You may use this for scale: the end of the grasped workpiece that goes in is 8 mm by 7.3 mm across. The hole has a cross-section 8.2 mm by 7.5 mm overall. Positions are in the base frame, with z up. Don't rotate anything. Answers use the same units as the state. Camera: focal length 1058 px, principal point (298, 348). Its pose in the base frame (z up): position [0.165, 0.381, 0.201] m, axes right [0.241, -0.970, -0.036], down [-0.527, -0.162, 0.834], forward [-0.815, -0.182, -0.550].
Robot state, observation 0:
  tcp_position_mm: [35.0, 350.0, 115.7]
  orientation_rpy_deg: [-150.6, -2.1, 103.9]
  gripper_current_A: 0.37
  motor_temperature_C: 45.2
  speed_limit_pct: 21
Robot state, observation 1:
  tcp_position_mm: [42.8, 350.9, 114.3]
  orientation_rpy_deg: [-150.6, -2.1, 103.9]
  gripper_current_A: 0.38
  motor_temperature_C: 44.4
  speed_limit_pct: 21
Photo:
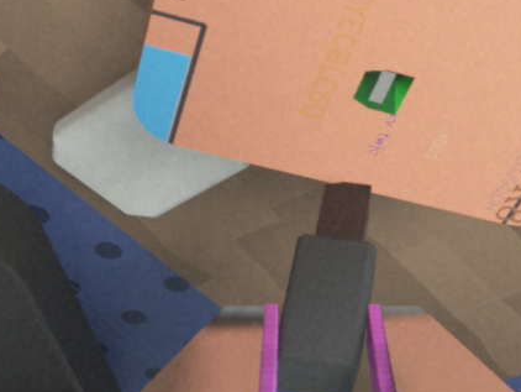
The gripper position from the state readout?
[42.8, 350.9, 114.3]
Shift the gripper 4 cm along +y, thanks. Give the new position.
[42.8, 390.9, 114.3]
